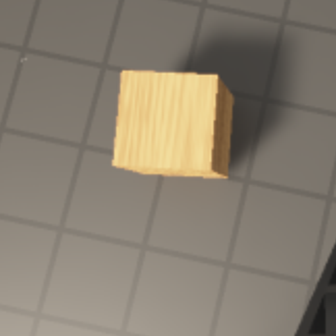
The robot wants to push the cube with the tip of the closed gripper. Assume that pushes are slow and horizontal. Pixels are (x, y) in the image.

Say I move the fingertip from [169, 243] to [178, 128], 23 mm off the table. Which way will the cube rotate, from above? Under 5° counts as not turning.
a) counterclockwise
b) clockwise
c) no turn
c
